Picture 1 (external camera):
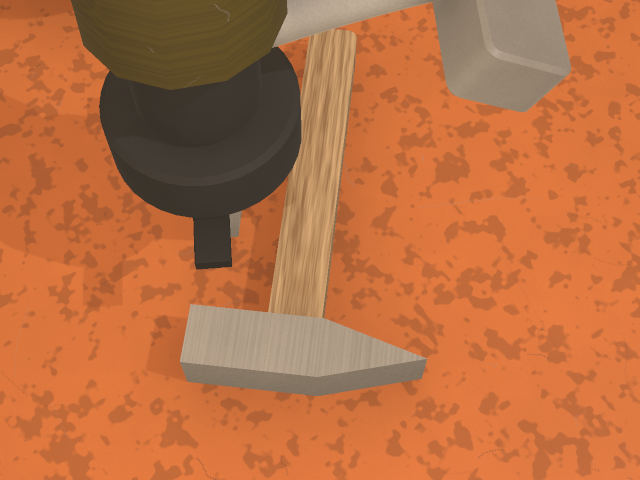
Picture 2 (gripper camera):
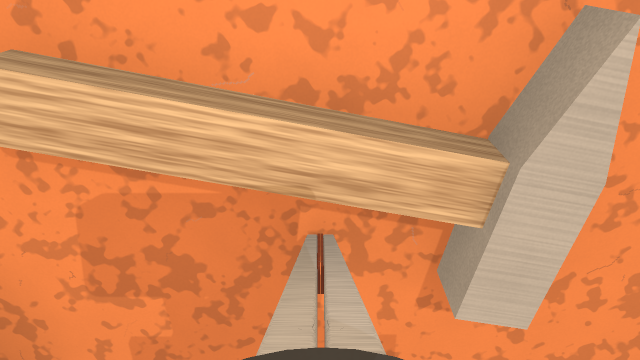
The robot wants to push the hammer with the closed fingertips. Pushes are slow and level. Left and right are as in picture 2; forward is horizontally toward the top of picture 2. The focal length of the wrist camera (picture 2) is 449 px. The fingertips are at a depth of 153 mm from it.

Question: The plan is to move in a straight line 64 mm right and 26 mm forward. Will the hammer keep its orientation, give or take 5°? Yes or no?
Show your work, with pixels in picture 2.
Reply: The push goes from (320, 246) to (524, 177).
In picture 2, it goes mostly right.
The center of mass is at (497, 197). Projected to the push's height, it's at (489, 186).
The push's line passes through the center of mass.
Pushing right, through the center of mass, slides it with almost no turn.
Answer: Yes
